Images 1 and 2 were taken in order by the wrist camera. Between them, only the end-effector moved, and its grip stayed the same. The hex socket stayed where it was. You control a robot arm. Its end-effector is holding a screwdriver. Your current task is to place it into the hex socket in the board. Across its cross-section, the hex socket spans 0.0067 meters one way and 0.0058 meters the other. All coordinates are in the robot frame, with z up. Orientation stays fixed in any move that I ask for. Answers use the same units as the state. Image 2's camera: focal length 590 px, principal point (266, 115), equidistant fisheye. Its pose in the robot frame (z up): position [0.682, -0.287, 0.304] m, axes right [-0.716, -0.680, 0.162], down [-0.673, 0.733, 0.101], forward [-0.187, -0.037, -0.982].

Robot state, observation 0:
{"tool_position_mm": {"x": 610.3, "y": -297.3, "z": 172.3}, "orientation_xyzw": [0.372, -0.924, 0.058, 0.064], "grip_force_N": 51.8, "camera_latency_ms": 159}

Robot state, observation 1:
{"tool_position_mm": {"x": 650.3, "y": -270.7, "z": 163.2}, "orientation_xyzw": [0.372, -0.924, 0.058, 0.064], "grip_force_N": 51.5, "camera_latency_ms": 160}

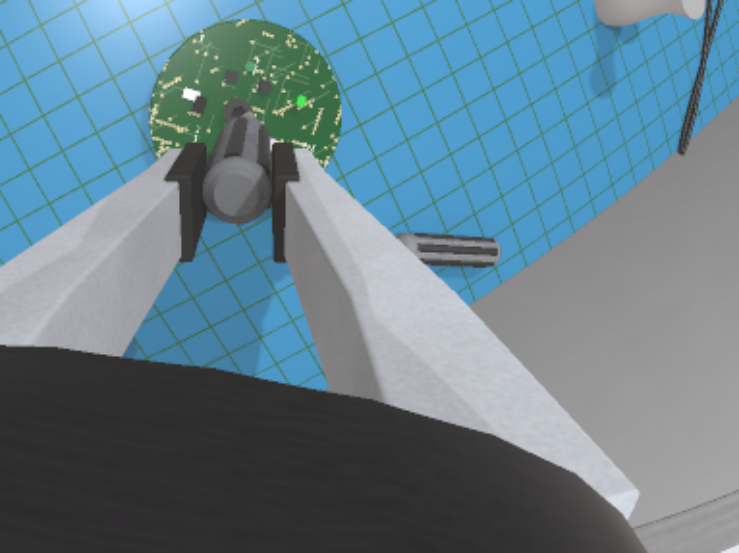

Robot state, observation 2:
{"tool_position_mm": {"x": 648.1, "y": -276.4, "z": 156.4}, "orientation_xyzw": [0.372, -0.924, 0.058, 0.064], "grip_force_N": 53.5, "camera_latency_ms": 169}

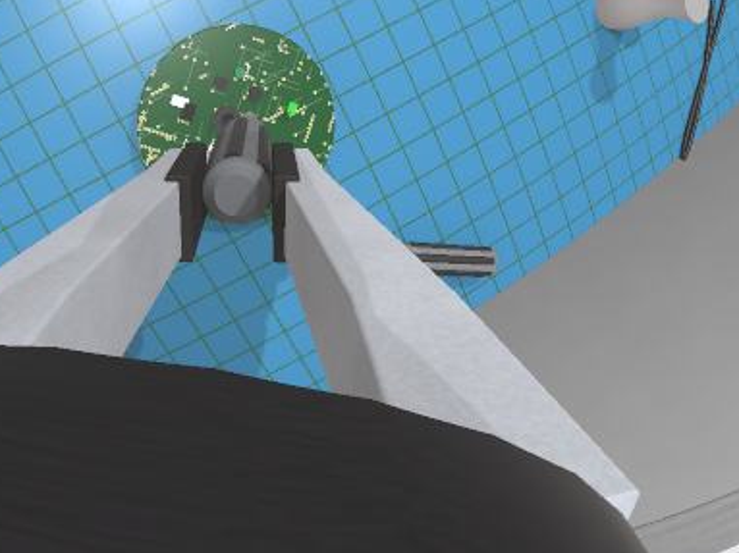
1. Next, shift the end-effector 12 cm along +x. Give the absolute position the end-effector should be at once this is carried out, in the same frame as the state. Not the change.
{"x": 768.1, "y": -276.4, "z": 156.4}
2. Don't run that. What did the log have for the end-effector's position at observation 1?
{"x": 650.3, "y": -270.7, "z": 163.2}
